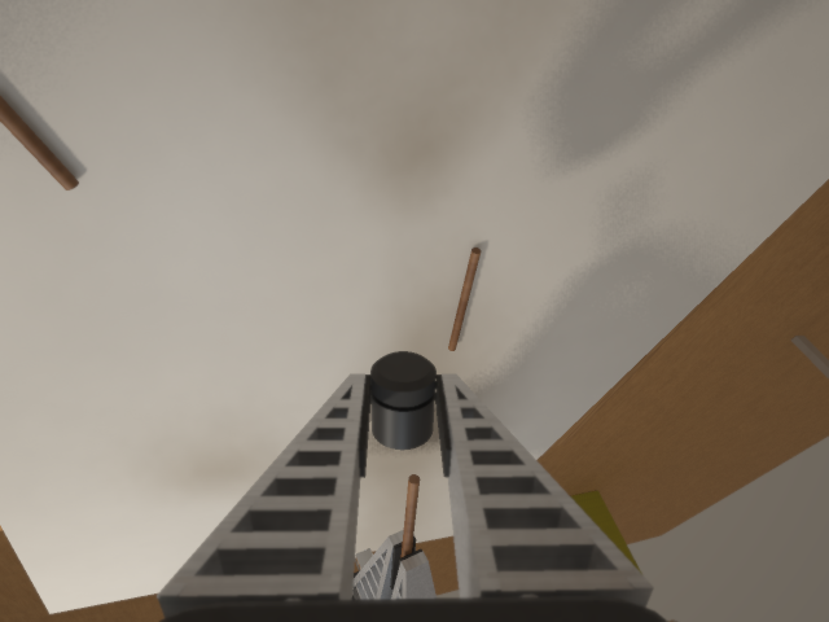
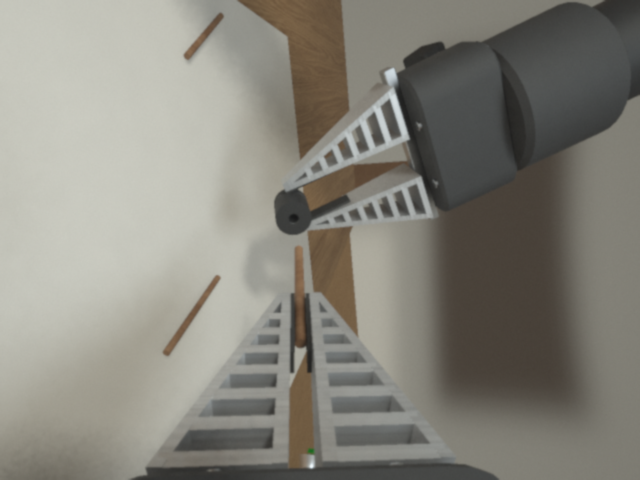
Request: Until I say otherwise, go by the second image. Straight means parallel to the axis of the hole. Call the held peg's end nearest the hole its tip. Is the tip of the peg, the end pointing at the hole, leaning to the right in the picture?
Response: Yes
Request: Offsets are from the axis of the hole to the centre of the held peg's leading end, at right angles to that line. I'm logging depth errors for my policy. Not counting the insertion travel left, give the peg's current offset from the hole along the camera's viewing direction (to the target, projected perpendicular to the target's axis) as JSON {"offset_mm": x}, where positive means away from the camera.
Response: {"offset_mm": 5}
